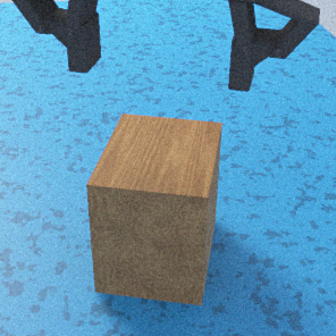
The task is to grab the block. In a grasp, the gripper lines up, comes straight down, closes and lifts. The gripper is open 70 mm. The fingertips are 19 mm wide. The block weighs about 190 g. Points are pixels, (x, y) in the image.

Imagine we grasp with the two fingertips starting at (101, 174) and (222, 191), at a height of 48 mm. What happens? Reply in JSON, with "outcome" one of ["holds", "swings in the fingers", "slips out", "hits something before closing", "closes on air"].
{"outcome": "holds"}
